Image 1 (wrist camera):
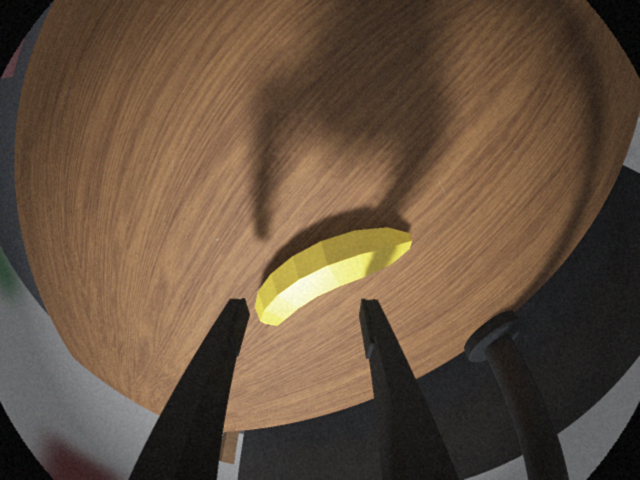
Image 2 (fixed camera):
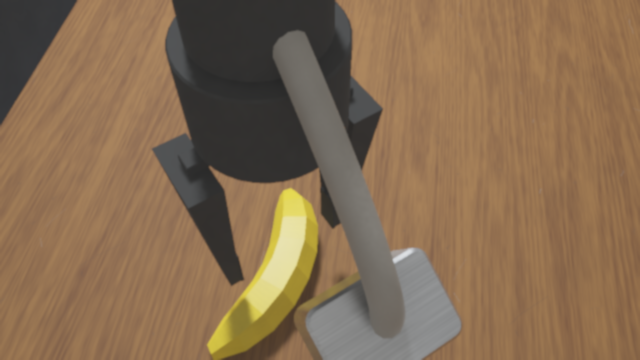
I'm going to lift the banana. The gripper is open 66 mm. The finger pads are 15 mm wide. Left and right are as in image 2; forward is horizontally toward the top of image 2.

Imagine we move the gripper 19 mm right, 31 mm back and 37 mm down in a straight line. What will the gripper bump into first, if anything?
The banana
